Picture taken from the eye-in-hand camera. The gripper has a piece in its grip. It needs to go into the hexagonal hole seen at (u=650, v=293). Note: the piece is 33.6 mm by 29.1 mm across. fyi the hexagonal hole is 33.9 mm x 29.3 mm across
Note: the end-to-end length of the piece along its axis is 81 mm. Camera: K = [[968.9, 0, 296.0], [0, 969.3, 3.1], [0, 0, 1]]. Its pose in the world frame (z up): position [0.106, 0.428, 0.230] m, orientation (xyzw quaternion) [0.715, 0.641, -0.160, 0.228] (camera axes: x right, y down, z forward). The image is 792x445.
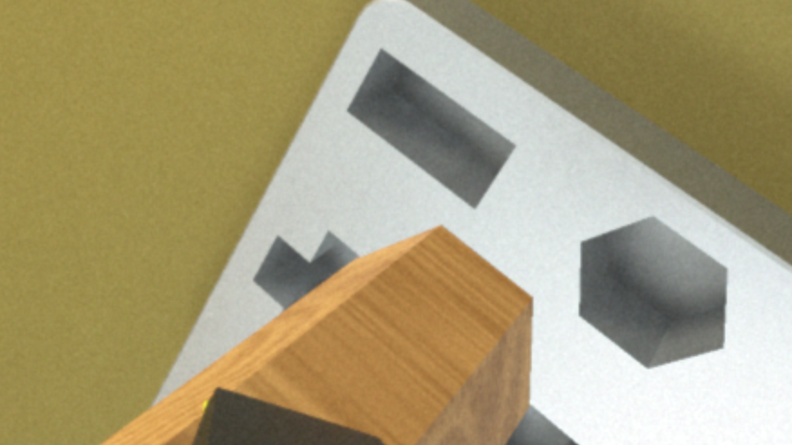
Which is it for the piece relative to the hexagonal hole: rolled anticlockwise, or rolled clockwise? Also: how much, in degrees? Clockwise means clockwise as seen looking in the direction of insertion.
0°

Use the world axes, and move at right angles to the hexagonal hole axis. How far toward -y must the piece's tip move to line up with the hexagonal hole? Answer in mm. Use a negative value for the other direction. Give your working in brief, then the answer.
Move to the right ≈ 18.0 mm, along [0.15, 0.99, 0.00]
Move toward the bottom of the picture ≈ 17.5 mm, along [0.99, -0.15, 0.00]
y: 18.0 × 0.99 + 17.5 × -0.15 = 15.2 mm
Final answer: -15.2

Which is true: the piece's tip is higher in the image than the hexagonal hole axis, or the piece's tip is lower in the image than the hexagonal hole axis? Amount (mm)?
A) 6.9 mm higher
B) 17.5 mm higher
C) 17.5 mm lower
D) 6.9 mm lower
B

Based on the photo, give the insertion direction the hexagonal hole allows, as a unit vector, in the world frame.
[0.00, 0.00, -1.00]

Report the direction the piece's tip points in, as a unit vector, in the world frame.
[0.02, -0.02, -1.00]

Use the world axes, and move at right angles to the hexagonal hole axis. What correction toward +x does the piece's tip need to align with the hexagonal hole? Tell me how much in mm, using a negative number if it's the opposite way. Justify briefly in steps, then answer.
Move to the right ≈ 18.0 mm, along [0.15, 0.99, 0.00]
Move toward the bottom of the picture ≈ 17.5 mm, along [0.99, -0.15, 0.00]
x: 18.0 × 0.15 + 17.5 × 0.99 = 20.0 mm
Final answer: 20.0

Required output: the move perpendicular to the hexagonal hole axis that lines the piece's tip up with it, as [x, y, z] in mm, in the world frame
[20.0, 15.2, 0.0]

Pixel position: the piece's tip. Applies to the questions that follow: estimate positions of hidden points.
(442, 326)

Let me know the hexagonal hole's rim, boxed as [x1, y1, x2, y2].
[578, 218, 727, 367]

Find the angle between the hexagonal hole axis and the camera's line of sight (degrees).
25

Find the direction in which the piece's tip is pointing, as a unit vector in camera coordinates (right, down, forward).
[0.50, -0.10, 0.86]

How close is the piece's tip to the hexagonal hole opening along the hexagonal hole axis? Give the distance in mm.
68.9 mm

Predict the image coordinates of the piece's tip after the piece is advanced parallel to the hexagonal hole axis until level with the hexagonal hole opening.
(567, 197)
